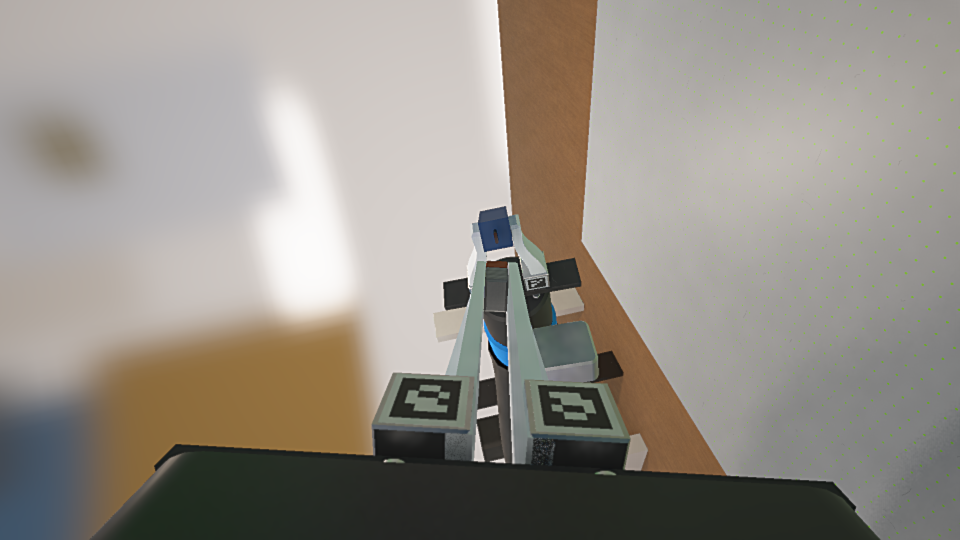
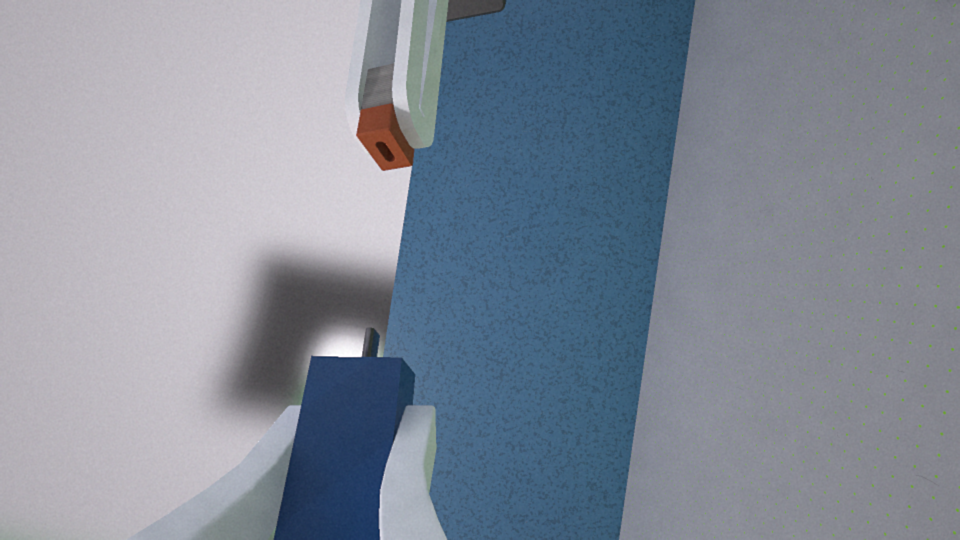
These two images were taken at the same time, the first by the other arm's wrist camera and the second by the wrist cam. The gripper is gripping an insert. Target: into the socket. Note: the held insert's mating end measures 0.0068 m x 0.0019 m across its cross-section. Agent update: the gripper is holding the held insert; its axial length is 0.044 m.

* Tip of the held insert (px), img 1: (496, 238)
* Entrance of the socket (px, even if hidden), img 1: (496, 275)
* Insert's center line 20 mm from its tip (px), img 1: (495, 229)
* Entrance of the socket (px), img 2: (385, 152)
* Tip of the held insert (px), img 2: (373, 331)
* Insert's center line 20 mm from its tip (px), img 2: (359, 430)
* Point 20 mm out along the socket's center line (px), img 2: (376, 219)
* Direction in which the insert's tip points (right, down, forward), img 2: [0.02, -0.90, 0.43]
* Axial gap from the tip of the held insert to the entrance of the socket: 45.6 mm
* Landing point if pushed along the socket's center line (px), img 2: (393, 165)
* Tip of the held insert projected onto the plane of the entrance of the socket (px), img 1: (495, 264)
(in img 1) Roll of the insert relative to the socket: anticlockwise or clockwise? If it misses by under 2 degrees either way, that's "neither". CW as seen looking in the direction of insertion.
Clockwise
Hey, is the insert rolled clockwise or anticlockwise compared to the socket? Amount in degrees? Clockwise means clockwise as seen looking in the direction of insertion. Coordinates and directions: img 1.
14 degrees clockwise
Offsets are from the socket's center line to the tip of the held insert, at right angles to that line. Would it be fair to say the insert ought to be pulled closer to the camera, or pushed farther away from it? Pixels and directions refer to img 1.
pushed
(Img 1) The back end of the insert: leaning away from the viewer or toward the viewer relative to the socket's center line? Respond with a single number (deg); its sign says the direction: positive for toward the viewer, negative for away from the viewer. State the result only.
-1
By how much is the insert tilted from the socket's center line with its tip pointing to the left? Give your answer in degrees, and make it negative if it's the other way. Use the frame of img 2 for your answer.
-1
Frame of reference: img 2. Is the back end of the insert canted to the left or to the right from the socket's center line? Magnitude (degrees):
1 degree left
